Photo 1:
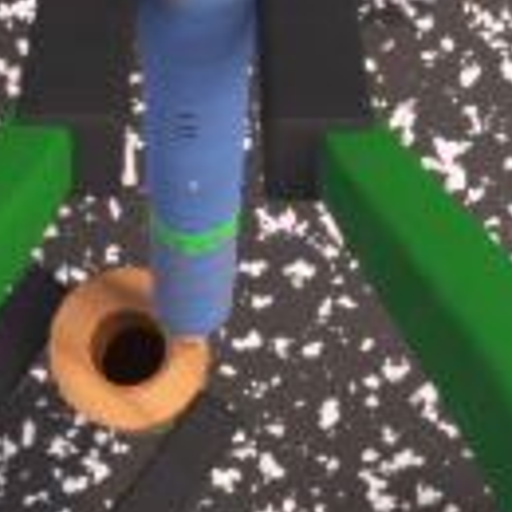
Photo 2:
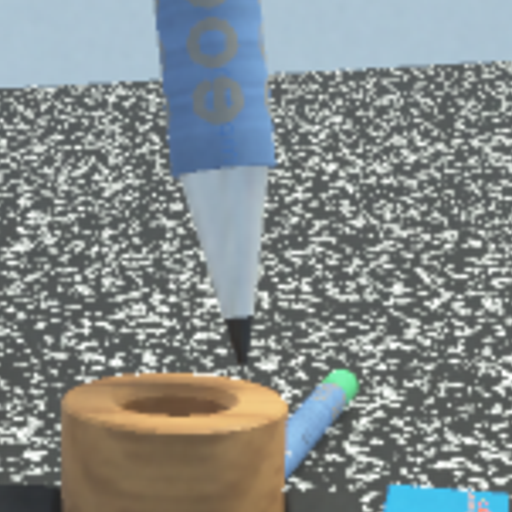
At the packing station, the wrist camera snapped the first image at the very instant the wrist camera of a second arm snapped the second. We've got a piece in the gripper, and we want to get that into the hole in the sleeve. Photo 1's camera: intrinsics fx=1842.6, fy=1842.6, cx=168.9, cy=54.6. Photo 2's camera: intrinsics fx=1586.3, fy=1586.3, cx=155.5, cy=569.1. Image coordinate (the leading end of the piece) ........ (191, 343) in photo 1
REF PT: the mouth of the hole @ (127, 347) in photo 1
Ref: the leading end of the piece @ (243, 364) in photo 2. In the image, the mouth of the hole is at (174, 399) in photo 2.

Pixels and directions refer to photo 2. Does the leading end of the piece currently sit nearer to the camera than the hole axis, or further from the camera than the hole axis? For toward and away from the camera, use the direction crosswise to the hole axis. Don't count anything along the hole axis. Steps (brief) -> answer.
Leading end at (243, 364), hole at (174, 399)
Gap along the axis ≈ 2.4 mm
Pushed straight in, it lands at (242, 386)
Its miss has a component of 14.6 px further from the camera
Scale that way ≈ 2.41 px/mm
Offset = 14.6 / 2.41 = 6.1 mm
=> further
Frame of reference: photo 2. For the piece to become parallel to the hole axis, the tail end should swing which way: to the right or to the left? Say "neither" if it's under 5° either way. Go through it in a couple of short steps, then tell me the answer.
Leading end at (243, 364)
30 mm back along its center line: (213, 69)
If it were straight, that would be at (254, 64)
The difference has a component of 39.8 px to the left
At about 10.02 px/mm, that's 39.8 / 10.02 = 4.0 mm
Its tail end leans asin(4.0 / 30) = 8° that way, so its leading end points to the right
=> right
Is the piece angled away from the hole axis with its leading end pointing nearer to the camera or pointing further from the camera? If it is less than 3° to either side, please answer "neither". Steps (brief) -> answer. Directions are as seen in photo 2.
If it were straight, the piece would be seen about 77° from end-on
It's seen about 88° from end-on
Its tail end leans 88 - 77 = 11° further from the camera, so its leading end points nearer to the camera
=> nearer
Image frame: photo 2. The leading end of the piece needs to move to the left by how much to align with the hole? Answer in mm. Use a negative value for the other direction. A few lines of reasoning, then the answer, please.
Leading end at (243, 364), hole at (174, 399)
Gap along the axis ≈ 2.4 mm
Pushed straight in, it lands at (242, 386)
Its miss has a component of 67.3 px to the right
Scale that way ≈ 9.65 px/mm
Offset = 67.3 / 9.65 = 7.0 mm
=> +7.0
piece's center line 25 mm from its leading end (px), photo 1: (192, 285)
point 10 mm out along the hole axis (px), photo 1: (124, 342)
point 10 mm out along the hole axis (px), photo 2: (176, 301)
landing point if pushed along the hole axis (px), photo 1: (191, 344)
